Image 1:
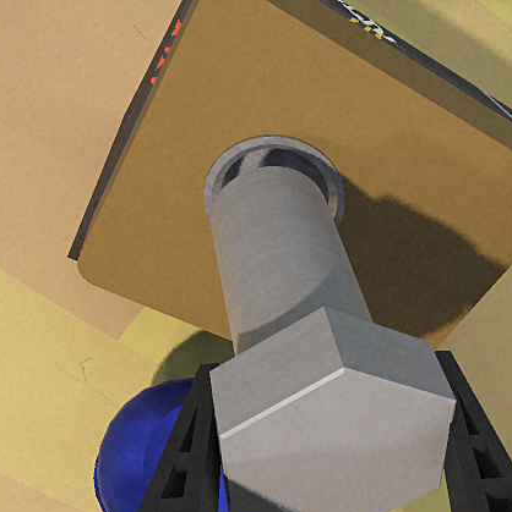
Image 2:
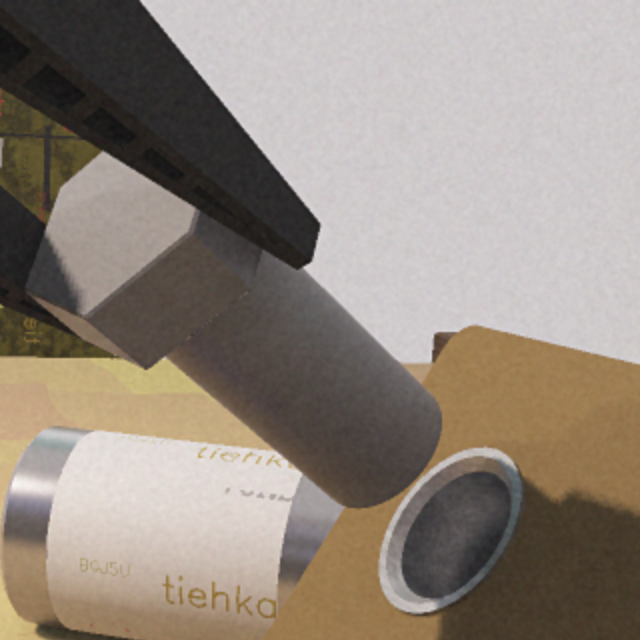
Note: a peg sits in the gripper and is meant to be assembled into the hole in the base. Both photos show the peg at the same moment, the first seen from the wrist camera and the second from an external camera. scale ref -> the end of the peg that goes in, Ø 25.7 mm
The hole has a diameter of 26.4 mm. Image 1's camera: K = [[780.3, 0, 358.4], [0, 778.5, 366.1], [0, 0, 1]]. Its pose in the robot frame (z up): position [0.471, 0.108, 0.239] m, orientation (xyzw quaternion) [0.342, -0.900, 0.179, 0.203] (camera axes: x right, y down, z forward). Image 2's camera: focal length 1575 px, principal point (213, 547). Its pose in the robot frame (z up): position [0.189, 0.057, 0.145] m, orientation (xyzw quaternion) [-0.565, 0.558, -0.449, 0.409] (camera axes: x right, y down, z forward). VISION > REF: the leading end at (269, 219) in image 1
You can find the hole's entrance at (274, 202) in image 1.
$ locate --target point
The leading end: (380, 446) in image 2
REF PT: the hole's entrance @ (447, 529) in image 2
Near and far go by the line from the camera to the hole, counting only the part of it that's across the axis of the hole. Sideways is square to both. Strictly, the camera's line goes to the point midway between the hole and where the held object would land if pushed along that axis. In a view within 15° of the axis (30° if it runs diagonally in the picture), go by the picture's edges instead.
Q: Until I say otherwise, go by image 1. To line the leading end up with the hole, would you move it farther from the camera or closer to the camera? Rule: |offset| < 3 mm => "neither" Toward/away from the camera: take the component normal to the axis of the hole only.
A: Farther
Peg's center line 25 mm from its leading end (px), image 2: (297, 370)
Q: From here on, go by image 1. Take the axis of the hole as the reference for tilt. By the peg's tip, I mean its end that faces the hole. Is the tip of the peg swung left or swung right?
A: It's swung left.
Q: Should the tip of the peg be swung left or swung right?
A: It should be swung right.
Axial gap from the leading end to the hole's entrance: 19.1 mm
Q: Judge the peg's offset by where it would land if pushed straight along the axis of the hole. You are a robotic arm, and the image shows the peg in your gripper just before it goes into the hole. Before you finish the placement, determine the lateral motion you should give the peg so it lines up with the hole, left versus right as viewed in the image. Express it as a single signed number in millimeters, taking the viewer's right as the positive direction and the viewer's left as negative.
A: +1.0 mm
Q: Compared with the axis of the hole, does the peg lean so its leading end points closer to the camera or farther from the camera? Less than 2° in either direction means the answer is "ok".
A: ok
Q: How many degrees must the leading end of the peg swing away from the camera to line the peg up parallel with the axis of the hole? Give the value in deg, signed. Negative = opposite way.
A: 0
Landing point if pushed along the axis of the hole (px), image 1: (271, 175)
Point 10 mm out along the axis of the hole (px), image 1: (274, 224)
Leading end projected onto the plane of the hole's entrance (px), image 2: (451, 496)
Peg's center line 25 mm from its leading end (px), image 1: (289, 288)
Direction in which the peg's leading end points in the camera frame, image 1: [-0.24, -0.68, 0.70]
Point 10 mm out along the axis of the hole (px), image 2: (410, 503)
